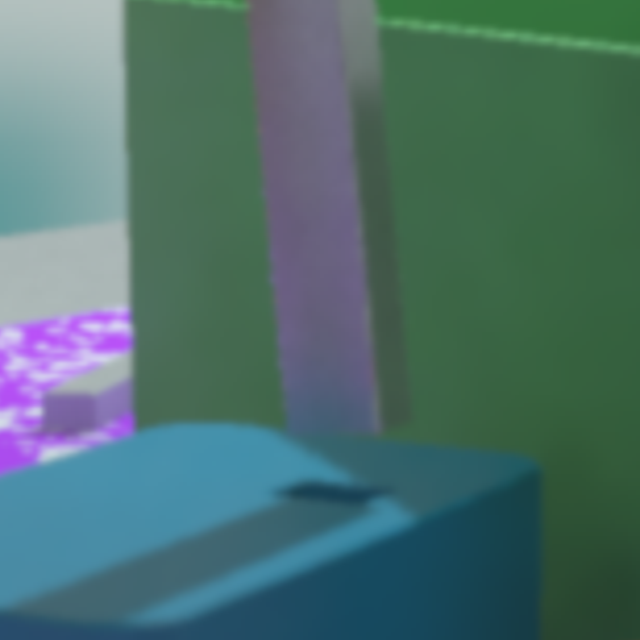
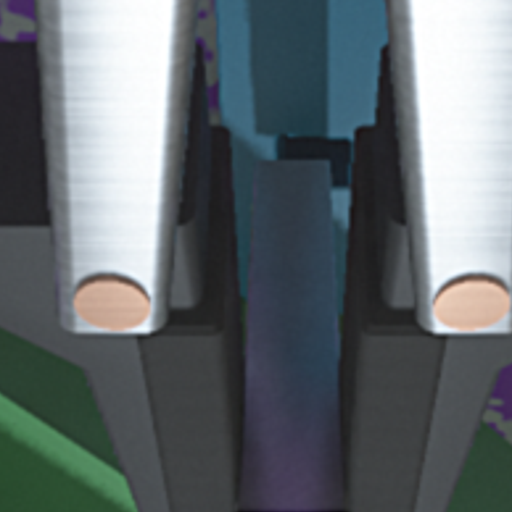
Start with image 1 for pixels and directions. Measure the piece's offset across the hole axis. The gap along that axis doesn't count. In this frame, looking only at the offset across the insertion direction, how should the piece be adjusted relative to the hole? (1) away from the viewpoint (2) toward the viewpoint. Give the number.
1
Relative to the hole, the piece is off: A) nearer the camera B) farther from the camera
A
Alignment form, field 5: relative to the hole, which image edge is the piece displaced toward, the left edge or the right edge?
Right edge
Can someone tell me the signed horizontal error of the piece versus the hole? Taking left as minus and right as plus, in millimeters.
+1.8 mm
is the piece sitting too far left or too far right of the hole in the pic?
too far right
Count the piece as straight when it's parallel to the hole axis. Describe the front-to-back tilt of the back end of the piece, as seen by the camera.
Leaning away from the camera
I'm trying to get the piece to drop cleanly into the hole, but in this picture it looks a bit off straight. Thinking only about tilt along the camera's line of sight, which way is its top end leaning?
Away from the camera
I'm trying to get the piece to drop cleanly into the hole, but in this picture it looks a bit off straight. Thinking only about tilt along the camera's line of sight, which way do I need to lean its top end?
Toward the camera
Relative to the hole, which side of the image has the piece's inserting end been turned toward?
Right
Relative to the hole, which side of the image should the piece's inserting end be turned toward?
Left
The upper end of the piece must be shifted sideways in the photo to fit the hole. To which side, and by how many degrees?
Right, 4.7°
